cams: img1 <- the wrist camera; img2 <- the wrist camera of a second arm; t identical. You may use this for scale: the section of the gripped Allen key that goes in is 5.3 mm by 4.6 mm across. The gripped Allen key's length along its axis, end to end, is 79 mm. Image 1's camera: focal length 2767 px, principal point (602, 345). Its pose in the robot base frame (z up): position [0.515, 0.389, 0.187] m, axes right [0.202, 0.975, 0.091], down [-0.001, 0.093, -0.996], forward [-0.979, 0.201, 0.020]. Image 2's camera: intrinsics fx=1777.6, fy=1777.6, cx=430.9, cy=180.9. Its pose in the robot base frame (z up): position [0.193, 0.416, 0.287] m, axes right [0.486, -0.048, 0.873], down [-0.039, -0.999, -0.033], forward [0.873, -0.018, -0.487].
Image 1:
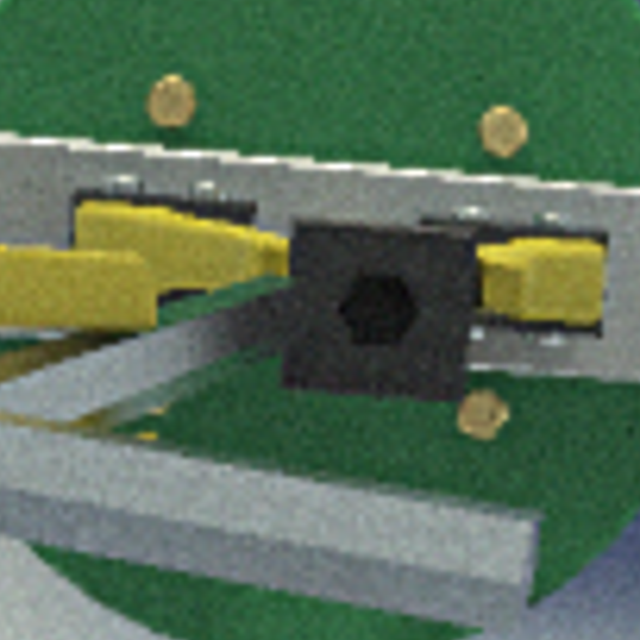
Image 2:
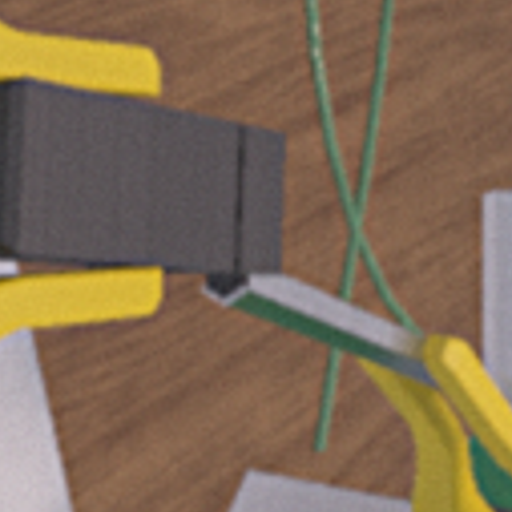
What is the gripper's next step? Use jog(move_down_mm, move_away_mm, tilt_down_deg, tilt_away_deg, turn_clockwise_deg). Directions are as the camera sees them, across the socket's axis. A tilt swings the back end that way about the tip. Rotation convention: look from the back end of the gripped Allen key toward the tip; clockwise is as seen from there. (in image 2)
jog(-6.5, 0.1, -10, -3, -5)
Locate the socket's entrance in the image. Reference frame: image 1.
(378, 310)
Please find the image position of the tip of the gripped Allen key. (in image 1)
(283, 309)
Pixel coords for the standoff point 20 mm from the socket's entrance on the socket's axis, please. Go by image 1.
(375, 318)
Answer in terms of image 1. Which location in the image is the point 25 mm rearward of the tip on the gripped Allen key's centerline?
(195, 342)
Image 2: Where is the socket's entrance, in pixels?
(229, 204)
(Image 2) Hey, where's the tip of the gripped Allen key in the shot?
(225, 275)
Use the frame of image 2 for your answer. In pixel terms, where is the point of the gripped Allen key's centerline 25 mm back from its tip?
(339, 324)
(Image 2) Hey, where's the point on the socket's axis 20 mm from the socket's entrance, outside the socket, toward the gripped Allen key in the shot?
(336, 220)
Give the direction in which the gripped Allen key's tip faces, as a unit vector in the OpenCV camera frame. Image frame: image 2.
[-0.37, -0.25, -0.89]
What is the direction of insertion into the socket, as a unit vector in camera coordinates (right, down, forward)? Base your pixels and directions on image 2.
[-0.44, -0.09, -0.89]
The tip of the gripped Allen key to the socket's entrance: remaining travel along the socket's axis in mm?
1 mm
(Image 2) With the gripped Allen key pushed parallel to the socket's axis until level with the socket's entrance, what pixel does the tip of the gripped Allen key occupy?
(222, 275)
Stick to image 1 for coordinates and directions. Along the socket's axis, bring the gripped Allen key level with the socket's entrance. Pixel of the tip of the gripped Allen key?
(283, 309)
